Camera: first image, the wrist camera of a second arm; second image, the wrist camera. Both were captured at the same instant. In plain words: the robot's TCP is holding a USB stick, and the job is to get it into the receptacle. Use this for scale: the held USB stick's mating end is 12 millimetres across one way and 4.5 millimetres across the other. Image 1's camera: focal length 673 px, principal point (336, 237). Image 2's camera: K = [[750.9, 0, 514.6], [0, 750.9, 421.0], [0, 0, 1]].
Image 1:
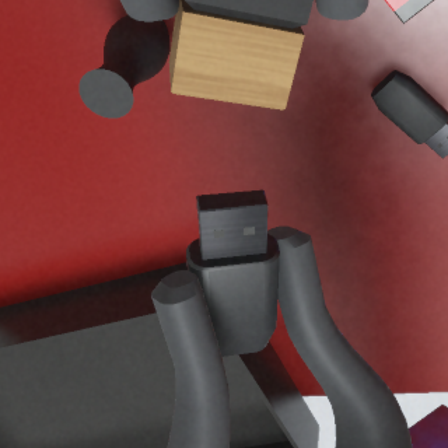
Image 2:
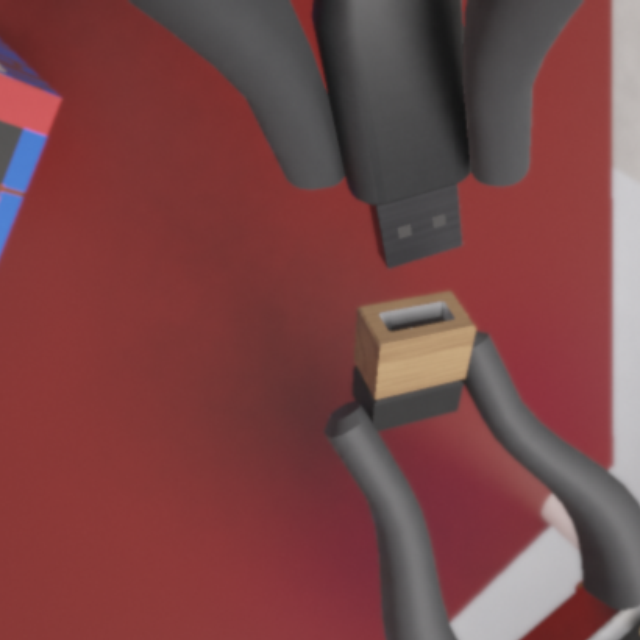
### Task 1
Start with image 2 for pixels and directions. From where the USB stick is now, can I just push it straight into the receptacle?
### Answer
No. Swing the USB stick's rear end 13° to the right, pivoting on its tip. Shift the USB stick 1.0 mm to the right and 6.3 mm further from the camera. Then push it straight in.

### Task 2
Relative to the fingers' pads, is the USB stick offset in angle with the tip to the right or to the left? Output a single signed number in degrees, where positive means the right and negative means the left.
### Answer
1

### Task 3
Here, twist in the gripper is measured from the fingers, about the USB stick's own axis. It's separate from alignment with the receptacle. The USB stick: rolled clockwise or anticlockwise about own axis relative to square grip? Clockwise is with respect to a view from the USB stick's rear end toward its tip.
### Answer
anticlockwise

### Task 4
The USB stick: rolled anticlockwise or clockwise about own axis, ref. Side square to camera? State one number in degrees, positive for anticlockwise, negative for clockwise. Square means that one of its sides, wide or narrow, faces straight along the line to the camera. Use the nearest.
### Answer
17
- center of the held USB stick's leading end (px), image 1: (232, 199)
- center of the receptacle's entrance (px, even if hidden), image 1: (226, 87)
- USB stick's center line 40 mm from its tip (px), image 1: (235, 341)
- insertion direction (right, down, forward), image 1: [0.27, -0.77, -0.57]
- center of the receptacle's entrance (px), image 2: (417, 316)
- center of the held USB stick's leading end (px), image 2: (420, 250)
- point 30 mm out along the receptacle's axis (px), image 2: (440, 159)
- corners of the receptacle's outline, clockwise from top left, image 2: (378, 313), (444, 301), (456, 319), (389, 332)
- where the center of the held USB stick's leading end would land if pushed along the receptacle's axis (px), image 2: (408, 340)
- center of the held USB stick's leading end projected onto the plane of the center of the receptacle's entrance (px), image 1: (253, 106)

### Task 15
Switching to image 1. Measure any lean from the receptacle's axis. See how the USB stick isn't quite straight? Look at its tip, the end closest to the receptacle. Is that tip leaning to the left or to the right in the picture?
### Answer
Left
